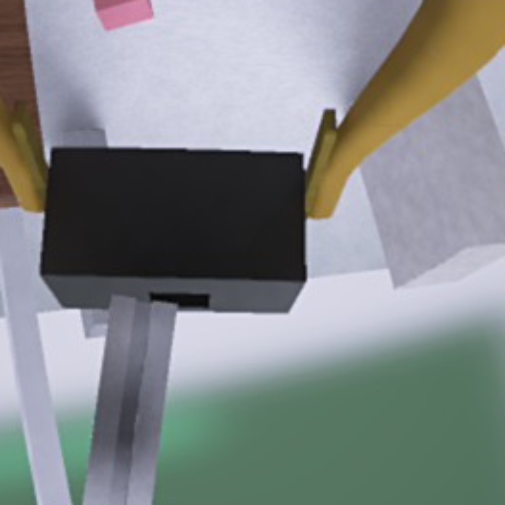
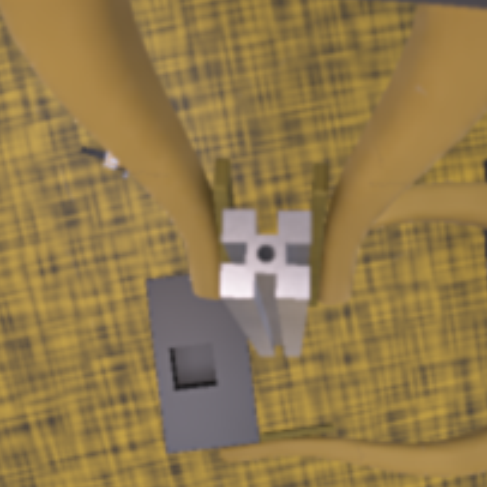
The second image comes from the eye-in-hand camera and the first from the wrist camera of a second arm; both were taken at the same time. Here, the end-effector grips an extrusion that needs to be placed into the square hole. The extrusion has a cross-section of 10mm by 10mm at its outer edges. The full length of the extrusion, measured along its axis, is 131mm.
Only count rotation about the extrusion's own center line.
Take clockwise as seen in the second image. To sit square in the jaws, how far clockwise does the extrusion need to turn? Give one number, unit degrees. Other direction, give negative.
1
